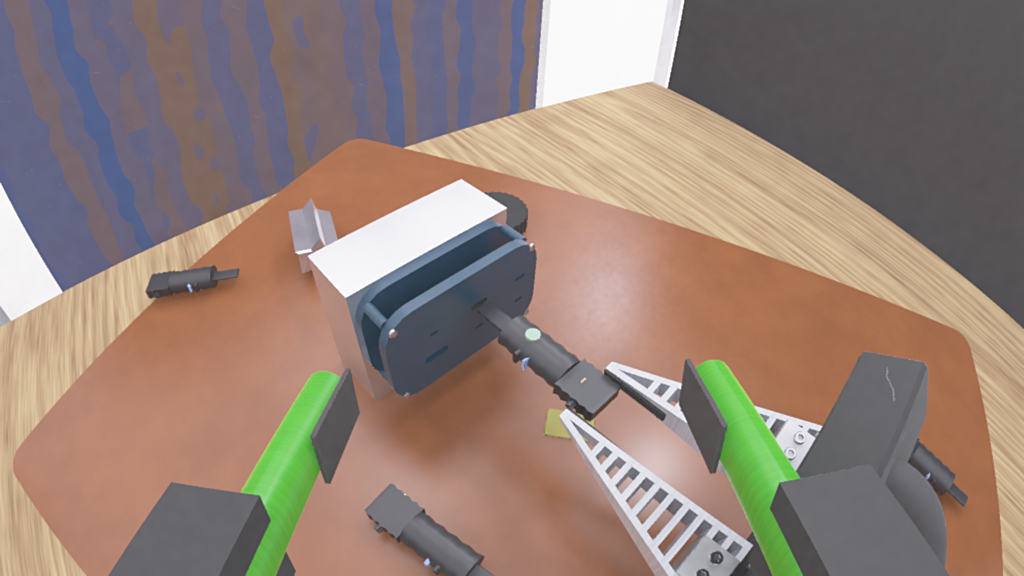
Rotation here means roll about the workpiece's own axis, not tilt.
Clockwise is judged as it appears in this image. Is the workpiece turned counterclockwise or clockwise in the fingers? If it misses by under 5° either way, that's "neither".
clockwise
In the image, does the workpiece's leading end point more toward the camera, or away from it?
away
